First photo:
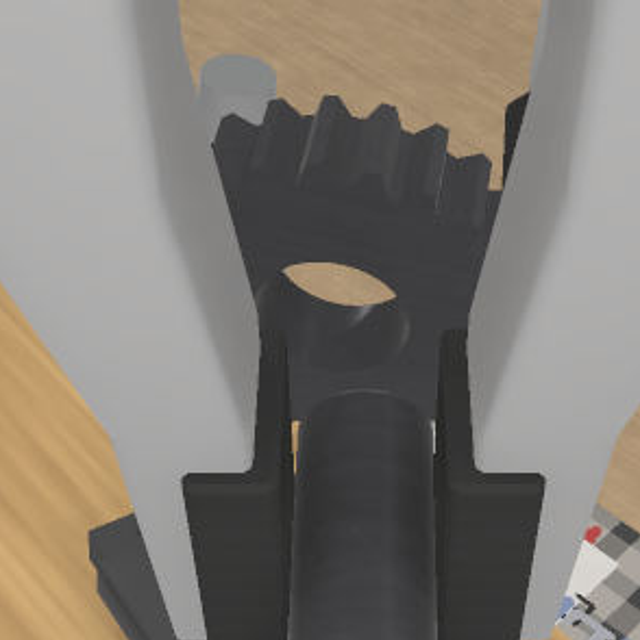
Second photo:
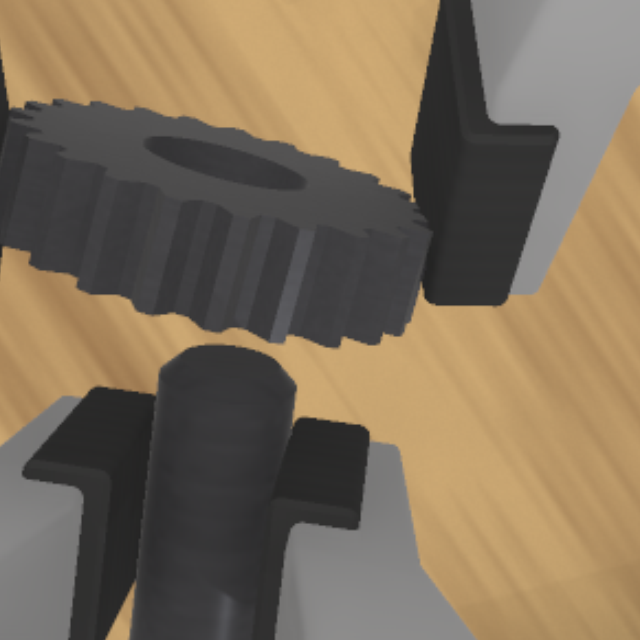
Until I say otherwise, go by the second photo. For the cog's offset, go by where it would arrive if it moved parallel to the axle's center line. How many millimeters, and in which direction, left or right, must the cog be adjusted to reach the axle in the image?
3.7 mm, right

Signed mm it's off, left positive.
3.7 mm

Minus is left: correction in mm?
3.7 mm

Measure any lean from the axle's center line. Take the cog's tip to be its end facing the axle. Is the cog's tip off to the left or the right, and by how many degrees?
The left, 8°

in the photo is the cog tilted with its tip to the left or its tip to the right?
left

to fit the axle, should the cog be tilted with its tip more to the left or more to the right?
right

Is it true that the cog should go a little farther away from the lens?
Yes

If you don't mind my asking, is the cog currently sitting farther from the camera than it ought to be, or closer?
closer
